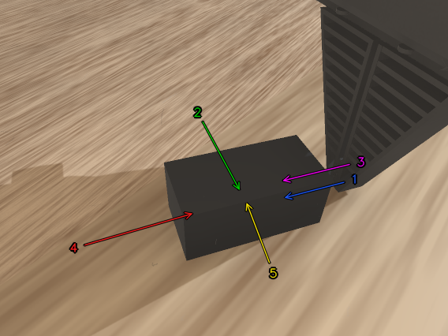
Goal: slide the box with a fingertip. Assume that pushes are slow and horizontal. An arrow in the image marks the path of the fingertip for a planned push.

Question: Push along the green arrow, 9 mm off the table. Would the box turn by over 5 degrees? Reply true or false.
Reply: false
